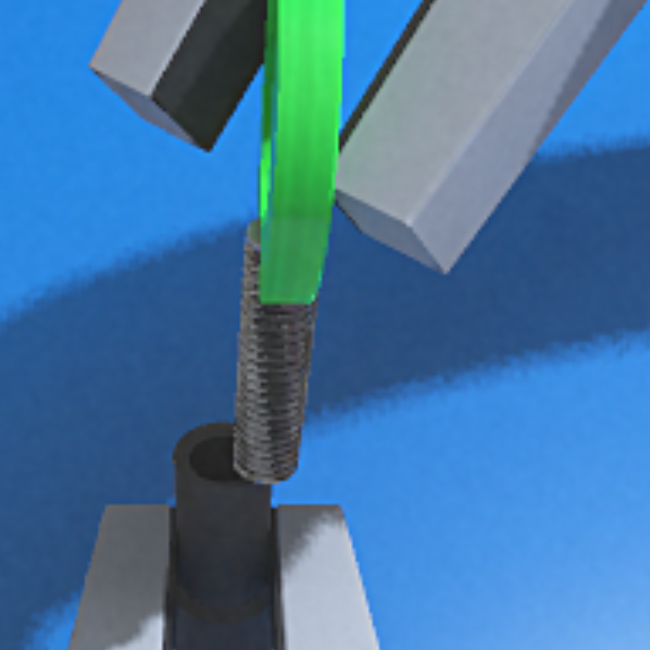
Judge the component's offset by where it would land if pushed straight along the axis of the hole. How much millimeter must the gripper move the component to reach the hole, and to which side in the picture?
5.1 mm to the left
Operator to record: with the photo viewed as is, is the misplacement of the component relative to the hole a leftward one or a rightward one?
Rightward
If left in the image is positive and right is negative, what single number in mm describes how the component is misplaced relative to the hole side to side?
-5.1 mm
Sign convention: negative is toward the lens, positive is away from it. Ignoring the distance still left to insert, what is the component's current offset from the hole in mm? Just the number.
-3.8
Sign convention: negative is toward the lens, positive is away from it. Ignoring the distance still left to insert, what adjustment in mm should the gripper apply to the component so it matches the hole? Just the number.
3.8
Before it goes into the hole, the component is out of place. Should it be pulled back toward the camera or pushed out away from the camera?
Pushed out
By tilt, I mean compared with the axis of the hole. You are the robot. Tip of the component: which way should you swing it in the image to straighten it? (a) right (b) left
a
